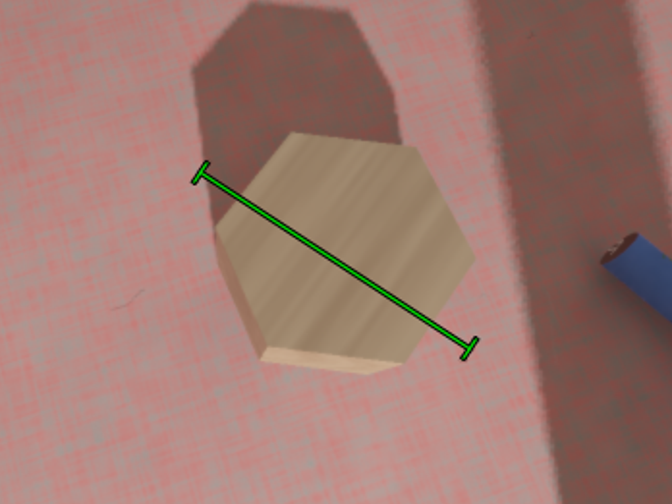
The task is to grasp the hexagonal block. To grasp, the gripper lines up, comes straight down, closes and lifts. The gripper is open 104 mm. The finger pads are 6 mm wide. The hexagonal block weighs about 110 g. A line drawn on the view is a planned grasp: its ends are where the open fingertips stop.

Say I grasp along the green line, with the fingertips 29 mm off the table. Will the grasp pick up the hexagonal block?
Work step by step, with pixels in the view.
Open fingertips: (200, 172) and (469, 348)
Way in: clear.
The fingers overlap it by 15 mm from their tips.
Width at the pads: 67 mm
Once gripped, the pads press on it head-on.
Weight: about 110 g
Center of mass: (331, 261), 1 mm horizontally from the middle of where it's gripped
The pads can hold that.
Answer: Yes.
